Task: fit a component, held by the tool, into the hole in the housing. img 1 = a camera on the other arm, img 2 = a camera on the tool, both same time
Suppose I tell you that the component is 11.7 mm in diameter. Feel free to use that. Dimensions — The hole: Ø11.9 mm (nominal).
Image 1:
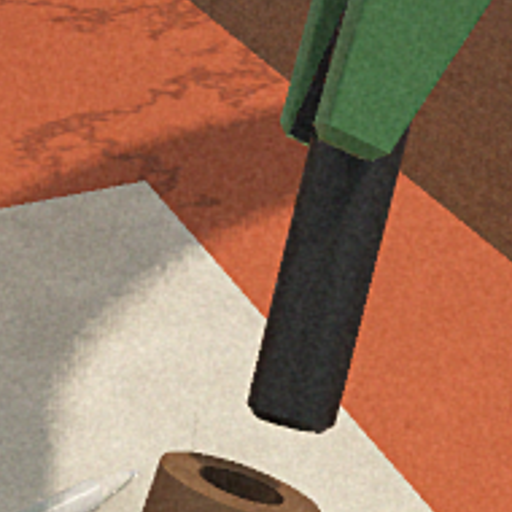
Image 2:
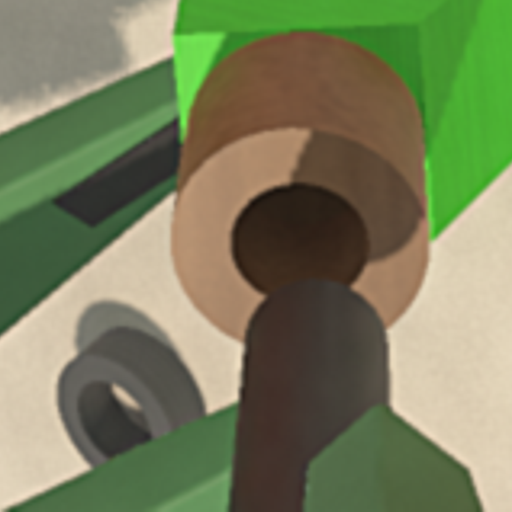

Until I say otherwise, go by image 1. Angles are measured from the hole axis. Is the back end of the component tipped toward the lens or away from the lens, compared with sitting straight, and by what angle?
Away from the lens, 4°
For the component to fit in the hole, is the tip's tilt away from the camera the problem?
No
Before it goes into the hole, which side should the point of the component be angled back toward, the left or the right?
It should be angled back toward the left.
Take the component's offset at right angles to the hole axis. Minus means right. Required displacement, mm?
3 mm
